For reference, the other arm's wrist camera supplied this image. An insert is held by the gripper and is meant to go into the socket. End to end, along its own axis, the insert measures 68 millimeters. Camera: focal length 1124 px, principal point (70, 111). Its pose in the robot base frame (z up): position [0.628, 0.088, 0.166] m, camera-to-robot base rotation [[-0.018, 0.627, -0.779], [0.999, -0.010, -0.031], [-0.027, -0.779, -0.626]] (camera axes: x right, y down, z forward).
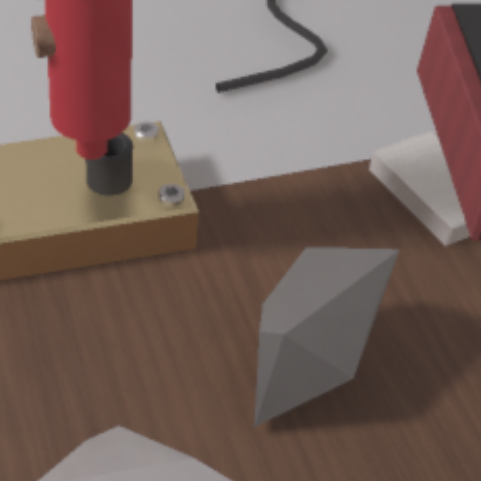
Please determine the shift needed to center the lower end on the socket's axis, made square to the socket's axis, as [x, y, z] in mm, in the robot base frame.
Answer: [-8.2, 4.3, 0.0]
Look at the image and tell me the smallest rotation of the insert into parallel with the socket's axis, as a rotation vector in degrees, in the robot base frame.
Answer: [0, 0, 0]
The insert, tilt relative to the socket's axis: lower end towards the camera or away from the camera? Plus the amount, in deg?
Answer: 0°
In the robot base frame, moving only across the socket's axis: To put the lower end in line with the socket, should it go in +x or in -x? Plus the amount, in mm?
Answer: 8.2 mm -x
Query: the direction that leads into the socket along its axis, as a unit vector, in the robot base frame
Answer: [0.00, 0.00, -1.00]
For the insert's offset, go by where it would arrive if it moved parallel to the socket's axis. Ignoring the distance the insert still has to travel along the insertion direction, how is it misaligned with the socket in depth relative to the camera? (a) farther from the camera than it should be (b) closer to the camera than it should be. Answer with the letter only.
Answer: b
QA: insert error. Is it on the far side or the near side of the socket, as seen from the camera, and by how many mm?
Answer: Near side, 8.2 mm
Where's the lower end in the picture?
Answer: (91, 149)
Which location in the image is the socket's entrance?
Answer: (109, 145)
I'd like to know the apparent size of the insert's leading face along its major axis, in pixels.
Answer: 31
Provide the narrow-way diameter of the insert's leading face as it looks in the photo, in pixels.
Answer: 20
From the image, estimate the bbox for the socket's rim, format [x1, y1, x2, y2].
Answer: [93, 135, 124, 155]
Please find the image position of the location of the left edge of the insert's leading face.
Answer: (75, 150)
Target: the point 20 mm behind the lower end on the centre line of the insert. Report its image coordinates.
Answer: (90, 83)
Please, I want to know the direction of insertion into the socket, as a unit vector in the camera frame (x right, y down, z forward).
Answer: [0.03, 0.78, 0.63]
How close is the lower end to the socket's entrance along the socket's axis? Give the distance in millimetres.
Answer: 5.6 mm
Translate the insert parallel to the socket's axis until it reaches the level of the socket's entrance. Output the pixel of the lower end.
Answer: (91, 167)
